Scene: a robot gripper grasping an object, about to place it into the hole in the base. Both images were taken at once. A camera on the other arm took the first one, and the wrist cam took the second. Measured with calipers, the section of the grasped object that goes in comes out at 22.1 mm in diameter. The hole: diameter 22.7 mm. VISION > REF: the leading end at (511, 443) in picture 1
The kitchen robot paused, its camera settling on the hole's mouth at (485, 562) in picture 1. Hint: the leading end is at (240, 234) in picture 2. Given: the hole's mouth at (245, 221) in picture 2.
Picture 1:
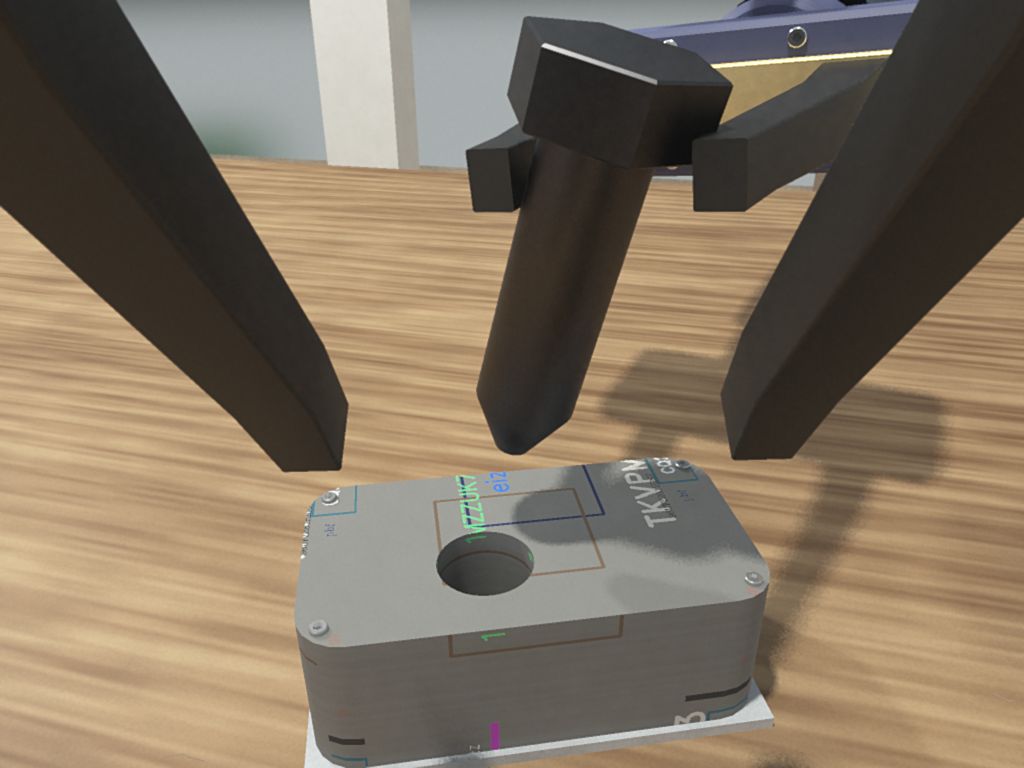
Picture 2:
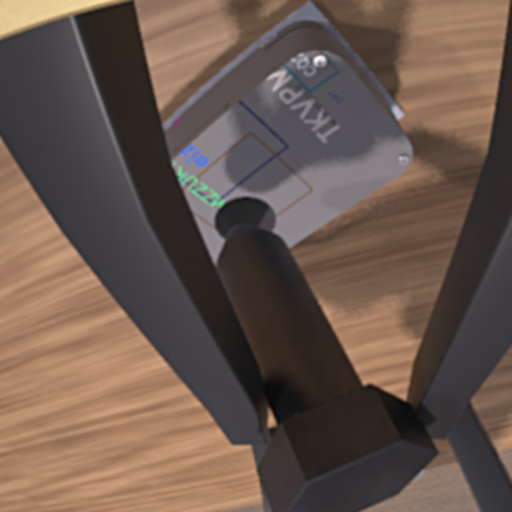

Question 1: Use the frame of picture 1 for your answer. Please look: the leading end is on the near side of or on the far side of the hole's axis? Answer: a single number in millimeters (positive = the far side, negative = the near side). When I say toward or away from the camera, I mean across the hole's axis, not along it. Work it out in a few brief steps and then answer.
Picture 1: leading end at (511, 443), hole at (485, 562)
Picture 2: leading end at (240, 234), hole at (245, 221)
Let g be the gap along the axis, d the offset away from picture 1's camera, and s the offset to the right in picture 1
s ≈ 6.6 mm
In picture 1 it looks 26.4 mm out along the axis: 0.77 g + 0.64 d - 0.01 s = 26.4
In picture 2 it looks 4.0 mm out along the axis: 0.61 g - 0.64 d - 0.46 s = 4.0
Solving: g = 24.3 mm, d = 12.1 mm
Final answer: 12.1
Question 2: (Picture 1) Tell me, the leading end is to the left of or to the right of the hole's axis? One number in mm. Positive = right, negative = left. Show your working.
Leading end at (511, 443), hole at (485, 562)
Gap along the axis ≈ 24.2 mm
Pushed straight in, it lands at (512, 528)
Its miss has a component of 27.9 px right
Scale that way ≈ 4.21 px/mm
Offset = 27.9 / 4.21 = 6.6 mm
Final answer: 6.6
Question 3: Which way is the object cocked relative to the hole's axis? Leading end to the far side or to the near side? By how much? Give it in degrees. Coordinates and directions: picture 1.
Far side, 8°
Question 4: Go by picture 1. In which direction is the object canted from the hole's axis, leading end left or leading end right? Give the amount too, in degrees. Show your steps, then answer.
Leading end at (511, 443)
50 mm back along its center line: (568, 250)
If it were straight, that would be at (510, 232)
The difference has a component of 56.1 px right
At about 5.02 px/mm, that's 56.1 / 5.02 = 11.2 mm
Its tail end leans asin(11.2 / 50) = 13° that way, so its leading end points left
Final answer: Left, 13°
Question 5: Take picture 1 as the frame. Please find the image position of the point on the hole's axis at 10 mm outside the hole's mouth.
(484, 527)
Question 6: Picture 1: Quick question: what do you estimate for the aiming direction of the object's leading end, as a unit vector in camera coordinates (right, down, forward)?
[-0.22, 0.80, 0.56]
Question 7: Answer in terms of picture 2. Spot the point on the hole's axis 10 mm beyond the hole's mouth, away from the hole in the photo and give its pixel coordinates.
(245, 238)
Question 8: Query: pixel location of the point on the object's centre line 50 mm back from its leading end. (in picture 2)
(296, 354)
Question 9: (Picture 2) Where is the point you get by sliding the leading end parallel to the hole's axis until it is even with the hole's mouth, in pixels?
(239, 190)
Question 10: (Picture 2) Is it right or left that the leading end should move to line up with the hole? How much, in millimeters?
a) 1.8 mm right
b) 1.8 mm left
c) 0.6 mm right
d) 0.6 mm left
a
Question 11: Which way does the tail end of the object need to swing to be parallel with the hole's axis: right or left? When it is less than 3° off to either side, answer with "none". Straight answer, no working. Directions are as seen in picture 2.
Left
